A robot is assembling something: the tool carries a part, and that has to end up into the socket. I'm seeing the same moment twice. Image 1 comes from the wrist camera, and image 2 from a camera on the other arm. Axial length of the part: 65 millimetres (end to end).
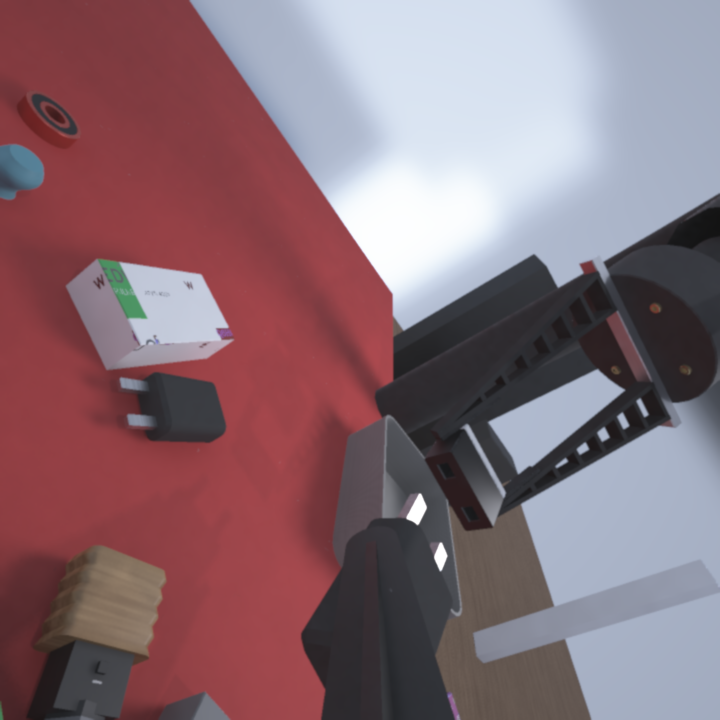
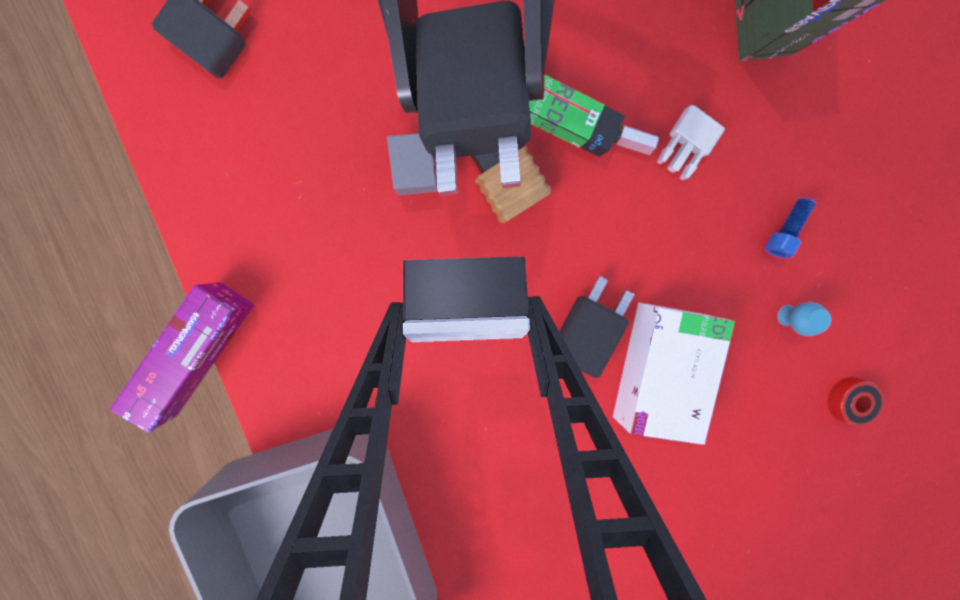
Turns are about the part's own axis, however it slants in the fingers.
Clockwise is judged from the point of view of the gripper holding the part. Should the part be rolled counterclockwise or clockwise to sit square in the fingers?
clockwise

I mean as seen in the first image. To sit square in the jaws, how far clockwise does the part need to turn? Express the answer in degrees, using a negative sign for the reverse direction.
6

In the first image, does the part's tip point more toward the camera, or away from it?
away

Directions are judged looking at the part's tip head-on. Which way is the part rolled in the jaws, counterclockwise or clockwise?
clockwise

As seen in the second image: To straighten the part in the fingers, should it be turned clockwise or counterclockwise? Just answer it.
counterclockwise
